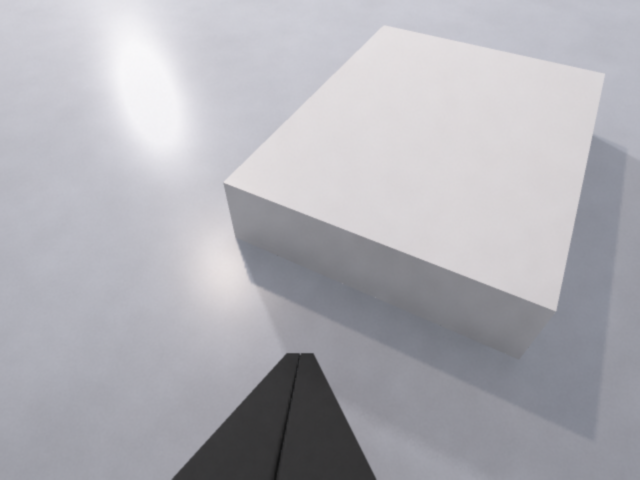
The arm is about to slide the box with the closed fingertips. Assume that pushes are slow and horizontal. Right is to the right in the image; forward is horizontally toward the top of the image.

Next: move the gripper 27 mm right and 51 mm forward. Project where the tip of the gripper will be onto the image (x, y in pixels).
(380, 238)

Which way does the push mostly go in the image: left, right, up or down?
up

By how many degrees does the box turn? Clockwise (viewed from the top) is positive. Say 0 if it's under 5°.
0
